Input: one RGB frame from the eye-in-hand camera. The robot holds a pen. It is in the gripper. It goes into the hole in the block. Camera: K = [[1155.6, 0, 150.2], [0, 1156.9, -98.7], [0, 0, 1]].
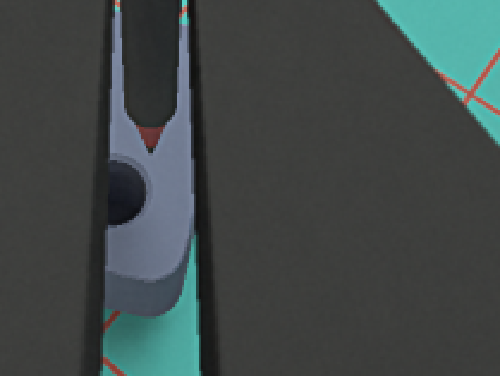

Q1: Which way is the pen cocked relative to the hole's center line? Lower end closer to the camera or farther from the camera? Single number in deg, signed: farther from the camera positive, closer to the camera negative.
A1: 0

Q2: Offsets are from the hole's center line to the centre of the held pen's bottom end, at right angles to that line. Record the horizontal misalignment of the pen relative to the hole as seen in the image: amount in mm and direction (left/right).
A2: 6.4 mm right

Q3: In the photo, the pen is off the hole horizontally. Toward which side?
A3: The right side

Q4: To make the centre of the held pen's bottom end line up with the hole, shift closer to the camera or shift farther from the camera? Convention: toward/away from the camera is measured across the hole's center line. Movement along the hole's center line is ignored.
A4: Closer

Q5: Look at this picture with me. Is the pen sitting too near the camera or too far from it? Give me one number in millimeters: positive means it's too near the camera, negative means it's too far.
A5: -1.7 mm
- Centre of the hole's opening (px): (112, 190)
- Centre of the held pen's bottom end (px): (150, 151)
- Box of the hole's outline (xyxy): [79, 159, 146, 223]
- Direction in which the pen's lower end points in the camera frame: [0.00, 0.56, 0.83]
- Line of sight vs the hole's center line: 20°
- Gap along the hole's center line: 12.2 mm
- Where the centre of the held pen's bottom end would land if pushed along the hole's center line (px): (150, 179)
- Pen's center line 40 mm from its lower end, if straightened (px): (150, 34)
